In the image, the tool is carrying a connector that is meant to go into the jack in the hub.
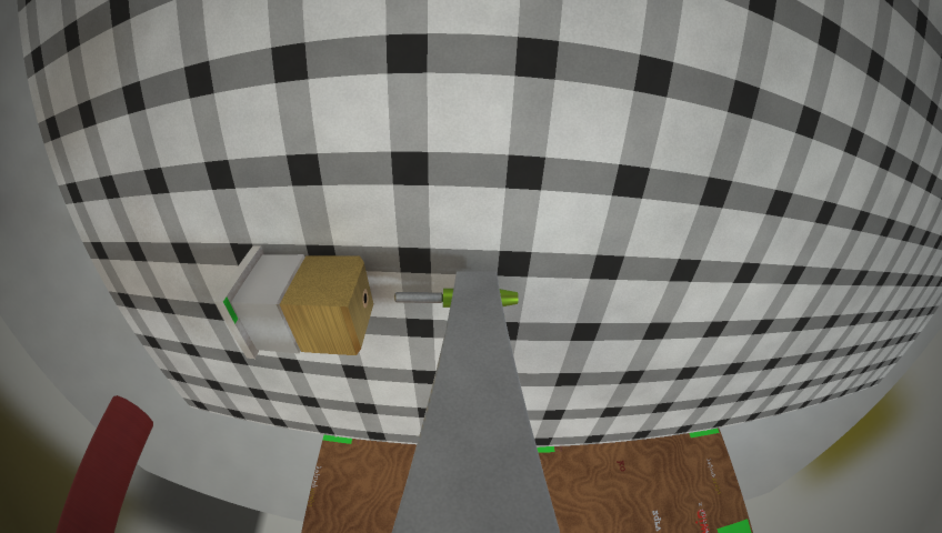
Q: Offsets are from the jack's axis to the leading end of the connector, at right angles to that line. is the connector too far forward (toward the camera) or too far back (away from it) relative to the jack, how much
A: too far forward, 3.7 mm
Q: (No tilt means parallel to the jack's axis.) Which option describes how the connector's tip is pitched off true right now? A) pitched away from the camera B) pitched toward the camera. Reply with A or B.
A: B
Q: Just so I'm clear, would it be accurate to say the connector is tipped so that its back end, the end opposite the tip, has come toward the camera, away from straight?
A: No
